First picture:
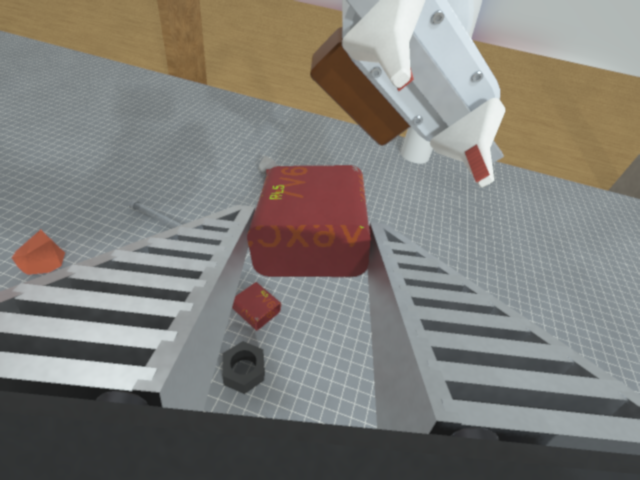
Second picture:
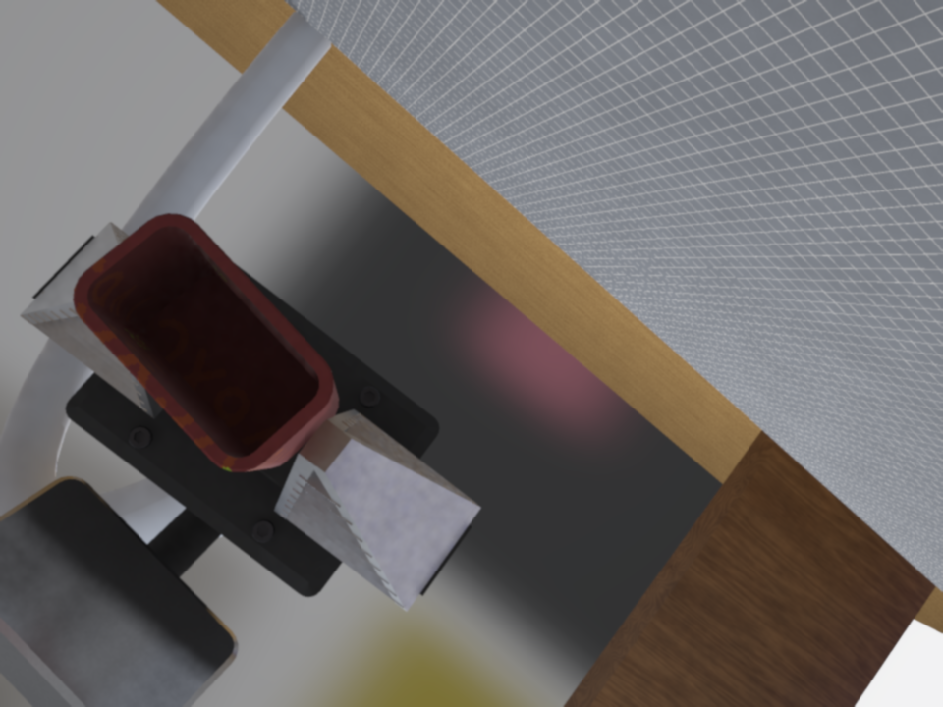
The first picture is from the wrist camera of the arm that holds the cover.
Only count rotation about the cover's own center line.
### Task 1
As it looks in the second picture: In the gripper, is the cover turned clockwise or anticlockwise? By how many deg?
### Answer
Clockwise, 9°
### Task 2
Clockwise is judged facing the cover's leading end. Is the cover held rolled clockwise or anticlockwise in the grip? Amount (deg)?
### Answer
Clockwise, 9°
